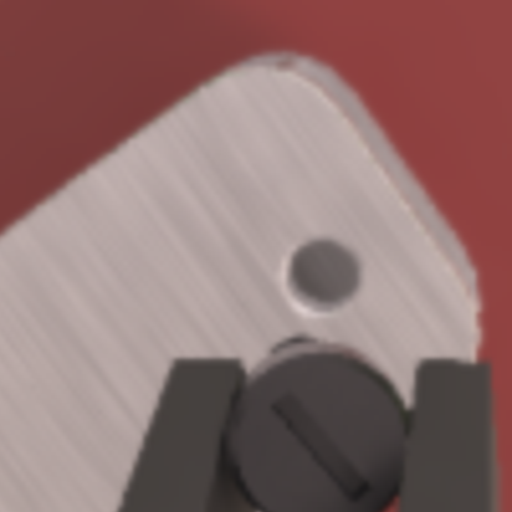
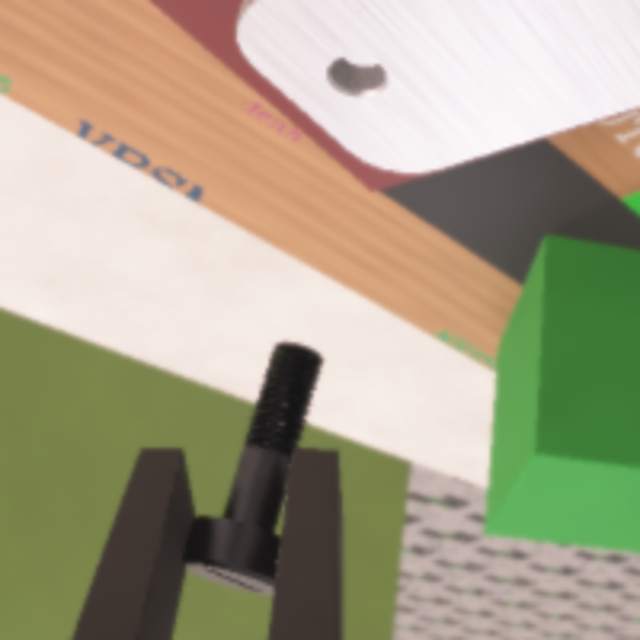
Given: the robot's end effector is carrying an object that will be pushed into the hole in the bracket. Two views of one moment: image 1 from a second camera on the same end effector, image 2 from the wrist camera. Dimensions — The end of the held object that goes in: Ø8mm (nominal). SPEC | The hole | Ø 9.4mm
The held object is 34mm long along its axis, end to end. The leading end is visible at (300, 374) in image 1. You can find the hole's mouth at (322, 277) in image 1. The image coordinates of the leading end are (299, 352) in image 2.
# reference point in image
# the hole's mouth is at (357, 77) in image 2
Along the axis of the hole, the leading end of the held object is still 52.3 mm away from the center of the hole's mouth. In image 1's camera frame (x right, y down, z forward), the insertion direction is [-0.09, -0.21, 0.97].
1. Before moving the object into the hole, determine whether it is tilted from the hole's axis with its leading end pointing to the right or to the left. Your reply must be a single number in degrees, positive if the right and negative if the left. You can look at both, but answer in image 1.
-8.3

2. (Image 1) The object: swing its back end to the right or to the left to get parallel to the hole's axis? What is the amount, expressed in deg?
8.3° left

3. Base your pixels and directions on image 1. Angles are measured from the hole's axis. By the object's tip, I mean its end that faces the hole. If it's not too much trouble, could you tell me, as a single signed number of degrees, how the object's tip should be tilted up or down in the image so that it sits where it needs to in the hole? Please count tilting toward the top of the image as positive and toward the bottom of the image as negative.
+4.4°

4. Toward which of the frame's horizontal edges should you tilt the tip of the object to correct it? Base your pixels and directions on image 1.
Toward the top edge

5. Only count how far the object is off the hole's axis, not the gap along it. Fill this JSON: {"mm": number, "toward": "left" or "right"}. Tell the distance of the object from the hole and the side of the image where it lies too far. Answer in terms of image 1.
{"mm": 2.2, "toward": "right"}
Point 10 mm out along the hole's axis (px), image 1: (315, 293)
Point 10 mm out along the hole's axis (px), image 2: (349, 122)
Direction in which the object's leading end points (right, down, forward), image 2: [0.23, -0.92, 0.33]
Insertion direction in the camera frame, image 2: [0.09, -0.91, 0.41]
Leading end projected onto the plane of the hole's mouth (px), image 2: (344, 79)
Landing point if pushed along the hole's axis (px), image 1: (339, 271)

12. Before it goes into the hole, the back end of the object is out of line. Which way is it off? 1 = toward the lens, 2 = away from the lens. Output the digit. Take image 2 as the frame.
2

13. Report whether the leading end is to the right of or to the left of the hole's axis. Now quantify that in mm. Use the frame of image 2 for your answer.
2.1 mm left

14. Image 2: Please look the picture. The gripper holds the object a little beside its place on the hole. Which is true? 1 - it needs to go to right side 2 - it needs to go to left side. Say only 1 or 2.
1
